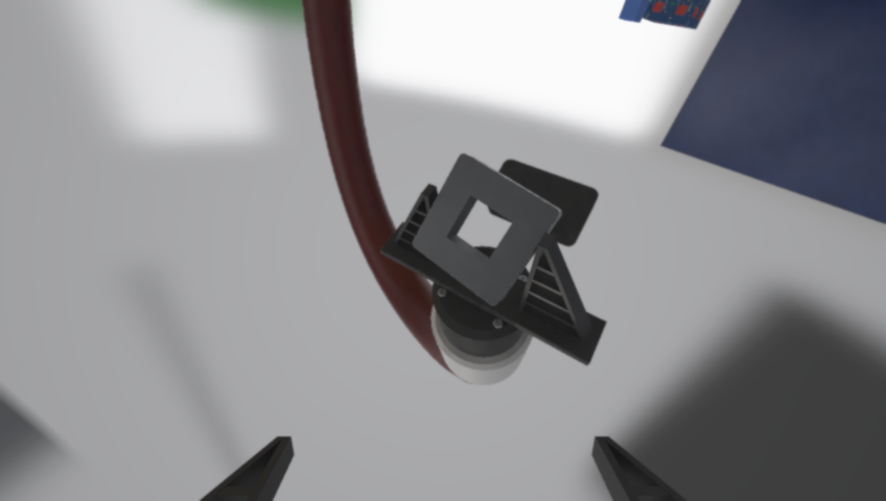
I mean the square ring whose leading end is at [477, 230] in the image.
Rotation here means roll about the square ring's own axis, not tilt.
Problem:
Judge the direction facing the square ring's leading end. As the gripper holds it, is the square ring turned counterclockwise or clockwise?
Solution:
clockwise
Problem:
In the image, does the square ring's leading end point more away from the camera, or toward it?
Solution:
toward
